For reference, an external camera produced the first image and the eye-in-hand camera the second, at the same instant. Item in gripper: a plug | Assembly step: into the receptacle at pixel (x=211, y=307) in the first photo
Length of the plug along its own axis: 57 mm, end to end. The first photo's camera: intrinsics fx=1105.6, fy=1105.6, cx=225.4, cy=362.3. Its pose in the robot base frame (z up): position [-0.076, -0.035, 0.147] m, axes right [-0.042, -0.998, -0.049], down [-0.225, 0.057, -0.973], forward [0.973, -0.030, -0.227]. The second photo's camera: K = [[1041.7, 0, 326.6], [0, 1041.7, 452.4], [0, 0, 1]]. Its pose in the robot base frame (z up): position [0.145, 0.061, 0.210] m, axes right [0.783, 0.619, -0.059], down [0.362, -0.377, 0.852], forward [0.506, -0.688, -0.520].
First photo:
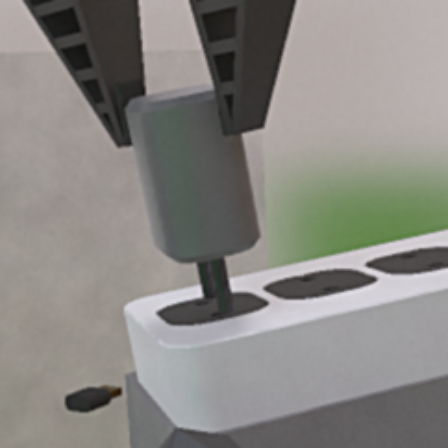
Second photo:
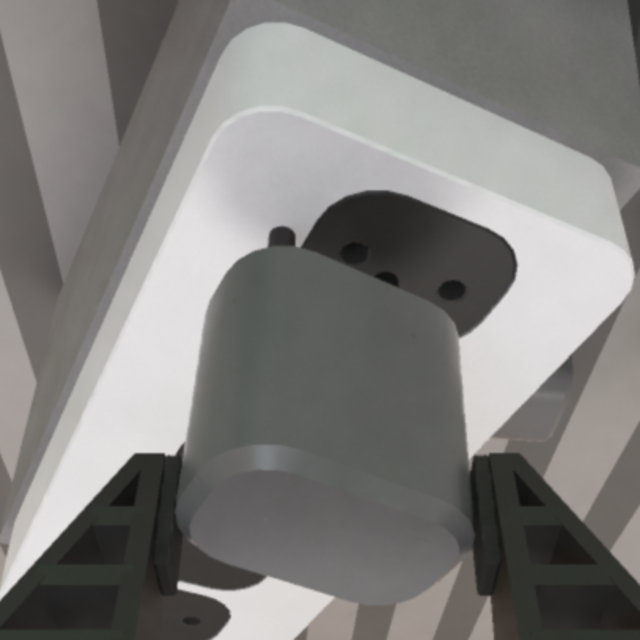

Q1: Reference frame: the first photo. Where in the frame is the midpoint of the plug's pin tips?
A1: (218, 304)

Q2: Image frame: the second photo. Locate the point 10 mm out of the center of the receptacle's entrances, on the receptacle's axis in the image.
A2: (406, 315)

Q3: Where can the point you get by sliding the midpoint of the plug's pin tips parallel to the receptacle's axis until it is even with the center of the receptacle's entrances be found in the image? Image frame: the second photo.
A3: (334, 243)

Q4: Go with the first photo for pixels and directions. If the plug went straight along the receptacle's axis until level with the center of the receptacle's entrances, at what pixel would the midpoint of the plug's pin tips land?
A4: (220, 316)

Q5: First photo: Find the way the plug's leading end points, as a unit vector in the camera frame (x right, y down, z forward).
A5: [0.19, 0.94, 0.30]

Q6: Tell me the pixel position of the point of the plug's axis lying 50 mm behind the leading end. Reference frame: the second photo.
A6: (326, 500)

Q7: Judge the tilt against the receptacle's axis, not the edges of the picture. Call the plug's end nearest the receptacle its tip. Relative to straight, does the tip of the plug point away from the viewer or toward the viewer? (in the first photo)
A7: away

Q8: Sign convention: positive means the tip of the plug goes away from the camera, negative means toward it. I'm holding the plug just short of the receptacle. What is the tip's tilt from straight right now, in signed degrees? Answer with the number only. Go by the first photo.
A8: 3

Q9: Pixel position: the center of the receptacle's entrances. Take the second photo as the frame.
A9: (403, 273)

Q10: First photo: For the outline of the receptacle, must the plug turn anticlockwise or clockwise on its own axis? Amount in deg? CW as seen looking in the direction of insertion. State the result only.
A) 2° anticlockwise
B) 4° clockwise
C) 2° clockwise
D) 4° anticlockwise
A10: A

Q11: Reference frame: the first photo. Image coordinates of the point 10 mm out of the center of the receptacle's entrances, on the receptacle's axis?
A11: (205, 273)

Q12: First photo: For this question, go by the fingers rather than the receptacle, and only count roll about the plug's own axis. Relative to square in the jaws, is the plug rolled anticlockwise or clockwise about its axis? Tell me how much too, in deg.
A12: Clockwise, 28°

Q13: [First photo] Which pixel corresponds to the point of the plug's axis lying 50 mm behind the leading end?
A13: (181, 119)

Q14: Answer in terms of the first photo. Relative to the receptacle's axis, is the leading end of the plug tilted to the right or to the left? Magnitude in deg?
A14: Right, 1°

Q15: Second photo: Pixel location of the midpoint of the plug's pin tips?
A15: (334, 257)

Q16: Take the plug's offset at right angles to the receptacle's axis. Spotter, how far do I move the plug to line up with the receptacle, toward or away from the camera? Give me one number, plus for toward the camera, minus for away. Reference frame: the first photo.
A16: -13 mm

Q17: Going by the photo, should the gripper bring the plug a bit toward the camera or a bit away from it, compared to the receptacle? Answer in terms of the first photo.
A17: A bit away from the camera, 13 mm.
